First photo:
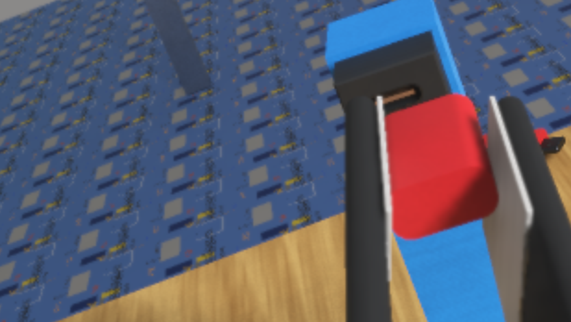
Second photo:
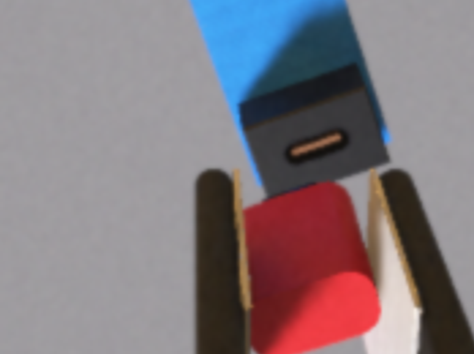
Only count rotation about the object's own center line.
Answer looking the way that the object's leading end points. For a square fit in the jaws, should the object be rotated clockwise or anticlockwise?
clockwise

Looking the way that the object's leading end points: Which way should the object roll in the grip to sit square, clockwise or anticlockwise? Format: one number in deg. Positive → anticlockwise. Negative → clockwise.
-19.7

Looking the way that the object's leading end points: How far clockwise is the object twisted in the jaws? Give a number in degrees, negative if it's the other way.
-19.7

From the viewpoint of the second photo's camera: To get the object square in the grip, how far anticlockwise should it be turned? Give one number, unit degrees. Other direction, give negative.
-19.7
